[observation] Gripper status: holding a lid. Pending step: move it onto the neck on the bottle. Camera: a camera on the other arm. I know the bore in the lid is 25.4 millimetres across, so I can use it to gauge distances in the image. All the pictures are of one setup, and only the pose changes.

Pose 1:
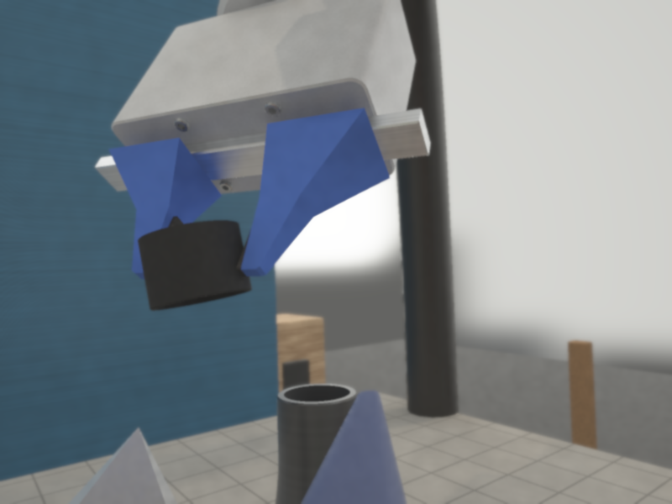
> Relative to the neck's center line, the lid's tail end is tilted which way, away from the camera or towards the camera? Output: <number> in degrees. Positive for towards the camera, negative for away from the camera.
-6
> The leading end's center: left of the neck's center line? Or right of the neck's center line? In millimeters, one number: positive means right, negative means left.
-31.9
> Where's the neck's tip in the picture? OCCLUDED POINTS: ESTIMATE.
[317, 392]
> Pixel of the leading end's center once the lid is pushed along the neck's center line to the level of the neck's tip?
[205, 405]
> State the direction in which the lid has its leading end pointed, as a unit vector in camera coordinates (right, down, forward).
[0.21, 0.97, -0.10]

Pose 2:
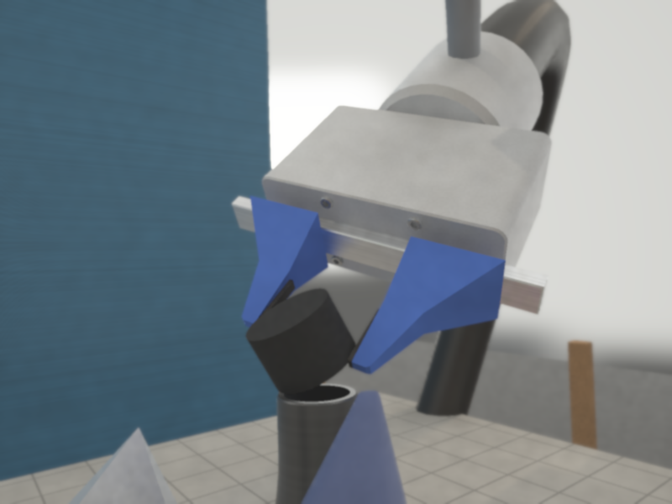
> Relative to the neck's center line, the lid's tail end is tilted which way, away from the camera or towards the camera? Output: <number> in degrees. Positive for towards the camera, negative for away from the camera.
15
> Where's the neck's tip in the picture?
[317, 392]
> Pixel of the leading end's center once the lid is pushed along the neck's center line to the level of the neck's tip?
[316, 387]
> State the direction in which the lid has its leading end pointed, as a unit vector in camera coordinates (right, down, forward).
[0.46, 0.86, 0.23]
